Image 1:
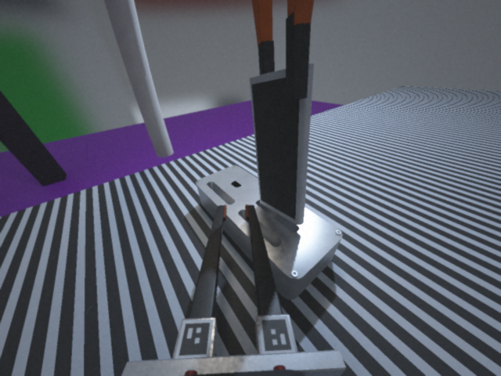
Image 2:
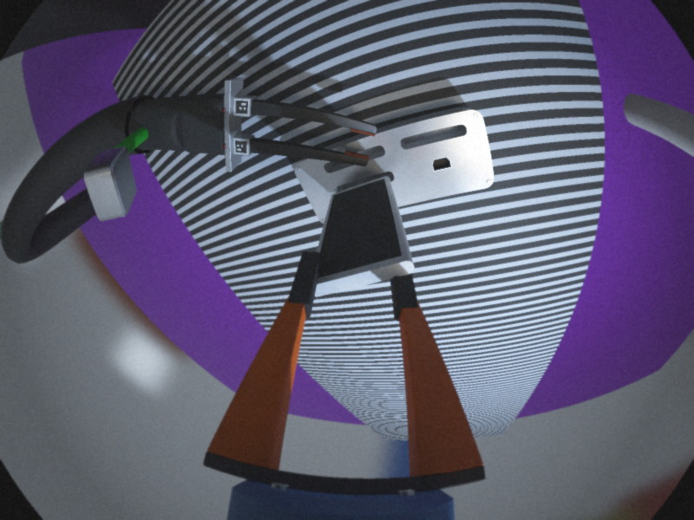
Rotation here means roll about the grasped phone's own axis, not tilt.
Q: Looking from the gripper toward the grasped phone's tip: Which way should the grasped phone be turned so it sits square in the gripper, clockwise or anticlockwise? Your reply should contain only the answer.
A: Clockwise

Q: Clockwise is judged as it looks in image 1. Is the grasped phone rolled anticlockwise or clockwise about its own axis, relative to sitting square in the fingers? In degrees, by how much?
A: 22° anticlockwise

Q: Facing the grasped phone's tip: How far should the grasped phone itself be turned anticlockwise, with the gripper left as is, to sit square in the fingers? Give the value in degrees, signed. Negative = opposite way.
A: +22
